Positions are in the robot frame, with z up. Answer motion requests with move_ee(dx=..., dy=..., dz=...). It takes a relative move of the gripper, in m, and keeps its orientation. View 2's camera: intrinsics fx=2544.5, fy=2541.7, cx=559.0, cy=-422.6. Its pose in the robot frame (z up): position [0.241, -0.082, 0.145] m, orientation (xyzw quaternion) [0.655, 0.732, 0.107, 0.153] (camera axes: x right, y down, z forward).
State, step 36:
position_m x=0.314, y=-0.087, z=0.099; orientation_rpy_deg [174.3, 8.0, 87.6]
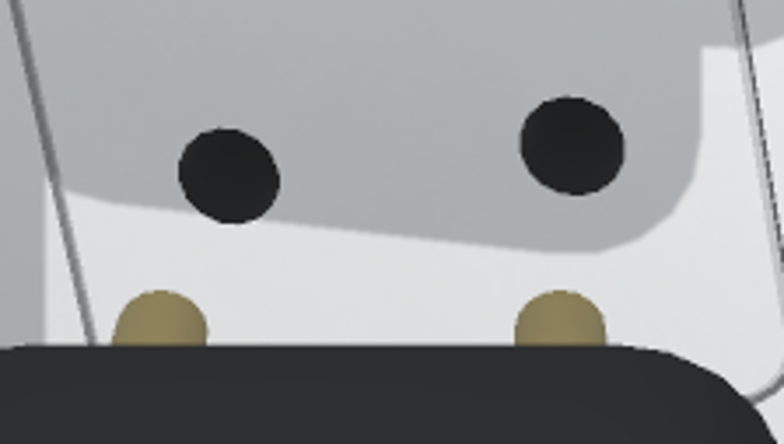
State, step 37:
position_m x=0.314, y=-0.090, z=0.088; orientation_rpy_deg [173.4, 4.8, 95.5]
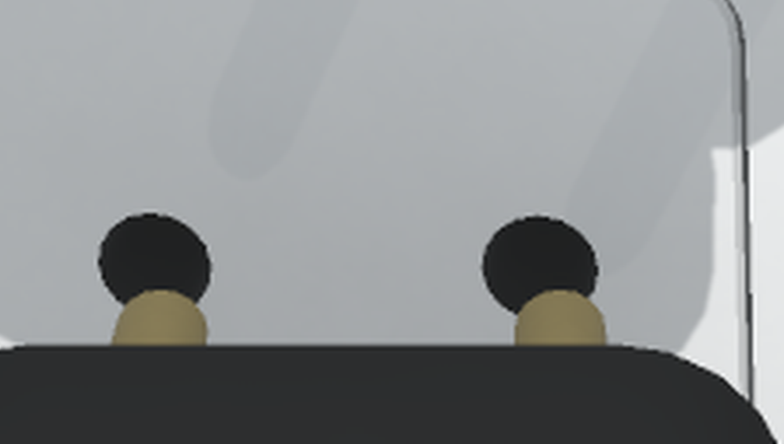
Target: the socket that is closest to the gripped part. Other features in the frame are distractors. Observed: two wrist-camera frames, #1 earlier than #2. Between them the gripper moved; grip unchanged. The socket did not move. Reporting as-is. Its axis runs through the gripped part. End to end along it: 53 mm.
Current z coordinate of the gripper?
0.088
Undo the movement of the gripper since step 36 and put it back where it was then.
move_ee(dx=0.000, dy=0.003, dz=0.011)
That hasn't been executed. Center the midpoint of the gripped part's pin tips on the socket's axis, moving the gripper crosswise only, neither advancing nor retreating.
move_ee(dx=-0.002, dy=-0.001, dz=0.000)
